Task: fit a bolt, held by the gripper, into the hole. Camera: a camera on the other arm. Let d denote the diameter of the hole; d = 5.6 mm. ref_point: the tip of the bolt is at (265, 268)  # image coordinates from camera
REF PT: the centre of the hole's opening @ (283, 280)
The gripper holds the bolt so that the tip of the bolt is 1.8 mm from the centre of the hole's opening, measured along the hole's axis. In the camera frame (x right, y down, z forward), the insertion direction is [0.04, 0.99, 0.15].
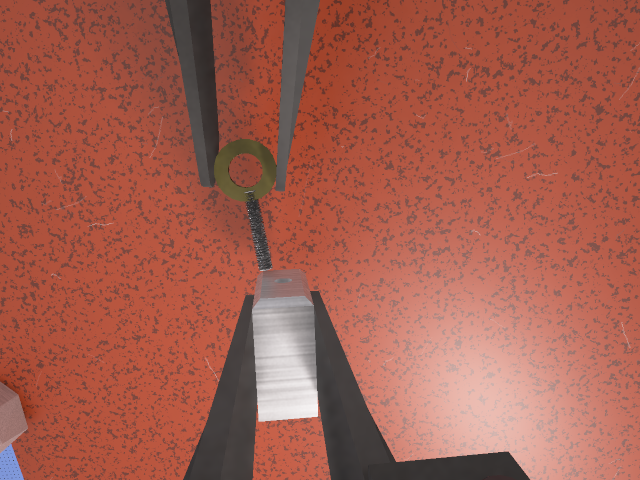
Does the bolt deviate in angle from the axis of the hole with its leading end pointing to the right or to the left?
right
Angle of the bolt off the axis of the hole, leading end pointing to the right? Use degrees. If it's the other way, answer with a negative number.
8.1
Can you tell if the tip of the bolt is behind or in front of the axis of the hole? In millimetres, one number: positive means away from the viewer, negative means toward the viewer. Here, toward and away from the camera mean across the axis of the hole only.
10
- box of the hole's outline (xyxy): [274, 278, 292, 283]
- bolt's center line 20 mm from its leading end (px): (253, 210)
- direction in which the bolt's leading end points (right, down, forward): [0.18, 0.97, 0.17]
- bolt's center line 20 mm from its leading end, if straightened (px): (262, 209)
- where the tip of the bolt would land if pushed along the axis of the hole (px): (266, 274)
